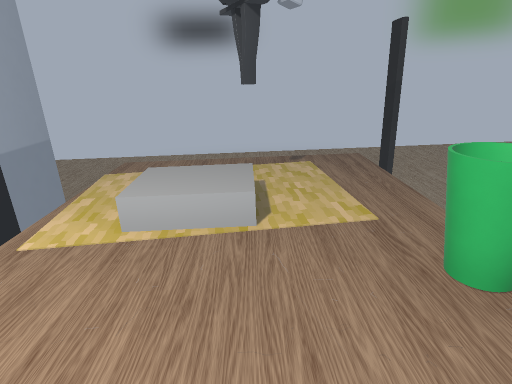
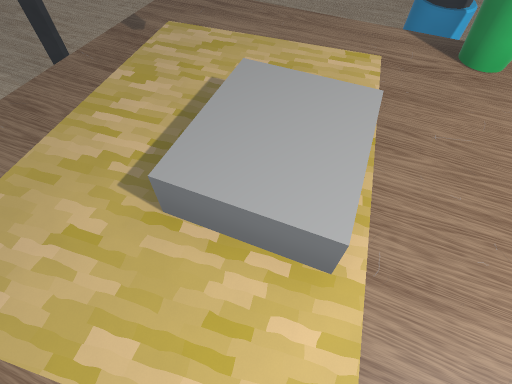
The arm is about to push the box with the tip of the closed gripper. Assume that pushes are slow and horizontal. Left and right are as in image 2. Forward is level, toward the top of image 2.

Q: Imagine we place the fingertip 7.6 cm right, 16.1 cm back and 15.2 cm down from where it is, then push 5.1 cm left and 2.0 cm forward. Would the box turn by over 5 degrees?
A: Yes
